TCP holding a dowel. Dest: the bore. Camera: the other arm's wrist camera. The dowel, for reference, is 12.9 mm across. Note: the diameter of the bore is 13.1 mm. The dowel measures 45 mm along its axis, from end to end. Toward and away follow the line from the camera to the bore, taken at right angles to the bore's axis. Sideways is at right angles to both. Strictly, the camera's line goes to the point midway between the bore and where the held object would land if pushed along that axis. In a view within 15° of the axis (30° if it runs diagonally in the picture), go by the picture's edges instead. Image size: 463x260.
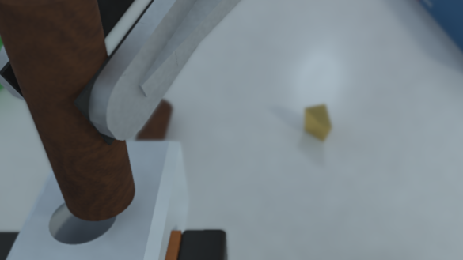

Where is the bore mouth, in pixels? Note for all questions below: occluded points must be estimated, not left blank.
(83, 217)

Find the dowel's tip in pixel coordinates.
(102, 197)

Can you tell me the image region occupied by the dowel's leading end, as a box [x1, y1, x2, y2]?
[73, 176, 130, 219]

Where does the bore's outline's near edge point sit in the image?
(91, 240)

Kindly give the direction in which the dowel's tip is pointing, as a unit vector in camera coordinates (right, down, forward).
[-0.06, 0.71, 0.70]

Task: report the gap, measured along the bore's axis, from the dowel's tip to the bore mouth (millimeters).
5 mm

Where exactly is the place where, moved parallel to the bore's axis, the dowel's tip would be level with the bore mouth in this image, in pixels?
(107, 212)

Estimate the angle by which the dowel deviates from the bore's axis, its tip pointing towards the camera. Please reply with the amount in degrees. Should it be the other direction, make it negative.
-5

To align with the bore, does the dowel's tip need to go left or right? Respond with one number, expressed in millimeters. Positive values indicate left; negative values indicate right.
4

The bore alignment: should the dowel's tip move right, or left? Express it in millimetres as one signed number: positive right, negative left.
-4

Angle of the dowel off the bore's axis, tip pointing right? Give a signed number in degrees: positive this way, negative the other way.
-1

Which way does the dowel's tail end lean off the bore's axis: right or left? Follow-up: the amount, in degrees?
right, 1 deg

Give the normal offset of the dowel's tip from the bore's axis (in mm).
5 mm
